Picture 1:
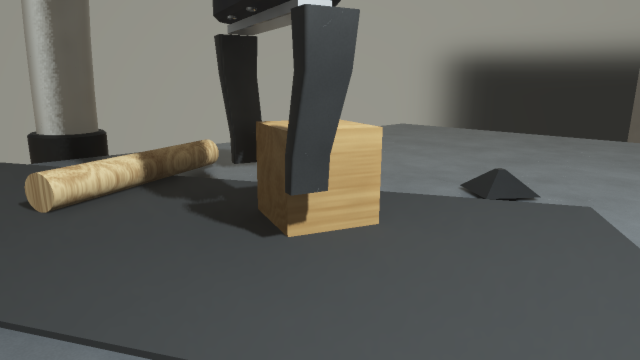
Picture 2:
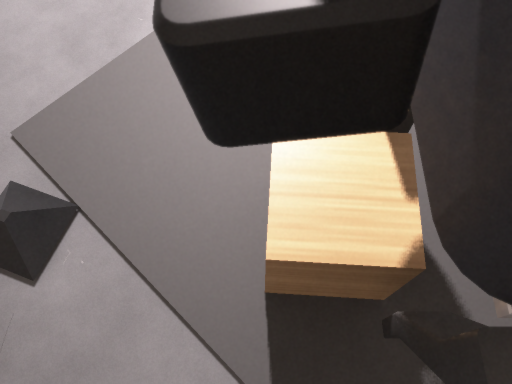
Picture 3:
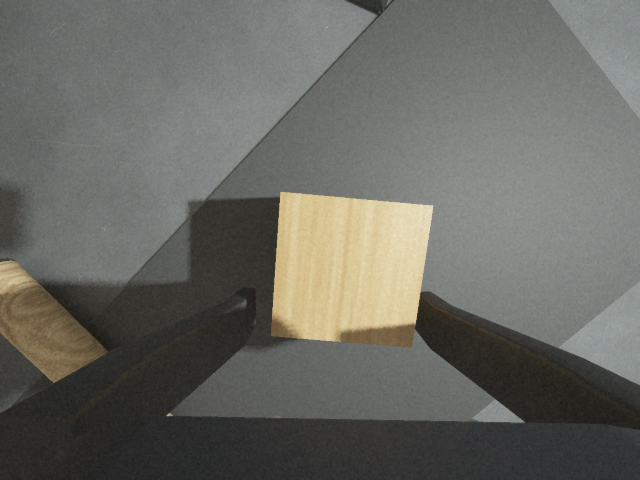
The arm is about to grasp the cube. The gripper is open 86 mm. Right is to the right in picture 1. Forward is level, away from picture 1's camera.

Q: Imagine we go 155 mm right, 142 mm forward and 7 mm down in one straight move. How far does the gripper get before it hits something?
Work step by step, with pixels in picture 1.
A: Path of the gripper's tip: (272, 174) to (453, 151)
Height above the table: 30 mm to 23 mm
After 37 mm, a finger hits the cube at (366, 180).
Answer: About 37 mm
